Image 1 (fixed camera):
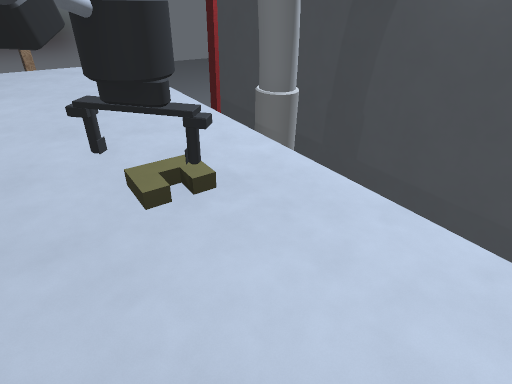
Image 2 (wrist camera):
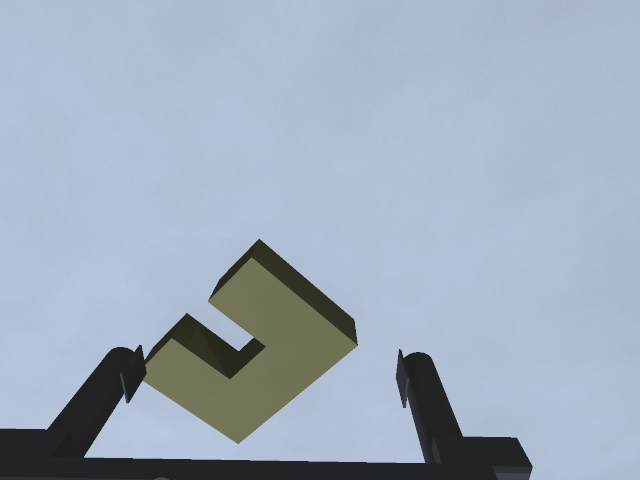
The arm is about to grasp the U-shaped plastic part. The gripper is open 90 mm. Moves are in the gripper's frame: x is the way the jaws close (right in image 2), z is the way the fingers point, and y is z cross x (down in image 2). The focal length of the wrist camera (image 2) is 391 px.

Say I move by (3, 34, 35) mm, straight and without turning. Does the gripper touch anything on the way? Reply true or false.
true

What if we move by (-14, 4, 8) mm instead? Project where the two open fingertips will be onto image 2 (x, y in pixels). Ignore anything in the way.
(118, 353) and (355, 357)

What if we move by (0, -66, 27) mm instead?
(148, 158) and (400, 163)
